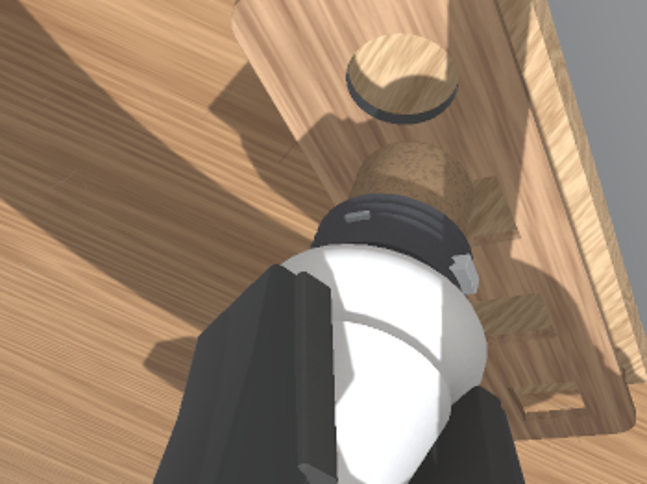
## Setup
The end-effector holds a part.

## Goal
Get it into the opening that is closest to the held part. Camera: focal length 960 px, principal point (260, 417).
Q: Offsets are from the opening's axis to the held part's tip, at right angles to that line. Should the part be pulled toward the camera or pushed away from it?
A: pulled
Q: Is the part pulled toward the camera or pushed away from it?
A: pushed
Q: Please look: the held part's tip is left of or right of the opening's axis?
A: right
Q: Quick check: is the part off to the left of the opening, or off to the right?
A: It's off to the right.
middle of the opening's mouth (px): (401, 81)
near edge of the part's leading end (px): (424, 142)
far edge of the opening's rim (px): (395, 124)
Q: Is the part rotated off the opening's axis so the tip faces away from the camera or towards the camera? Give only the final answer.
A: away
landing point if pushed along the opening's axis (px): (430, 91)
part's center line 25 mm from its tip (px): (381, 291)
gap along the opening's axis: 23.9 mm
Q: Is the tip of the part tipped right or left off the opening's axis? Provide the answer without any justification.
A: right
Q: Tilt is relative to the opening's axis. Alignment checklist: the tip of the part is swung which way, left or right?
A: right
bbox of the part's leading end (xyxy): [360, 141, 471, 230]
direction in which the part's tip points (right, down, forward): [0.30, -0.78, 0.55]
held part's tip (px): (415, 187)
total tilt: 8.4 degrees
